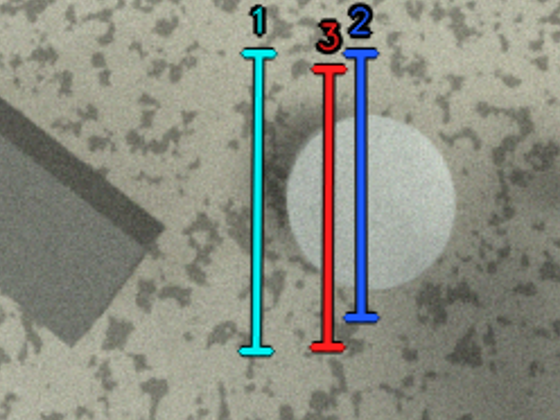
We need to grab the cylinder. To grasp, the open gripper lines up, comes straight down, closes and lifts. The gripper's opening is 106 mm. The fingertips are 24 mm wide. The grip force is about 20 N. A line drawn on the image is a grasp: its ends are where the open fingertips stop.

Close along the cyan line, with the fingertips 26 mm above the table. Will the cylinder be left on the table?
Yes
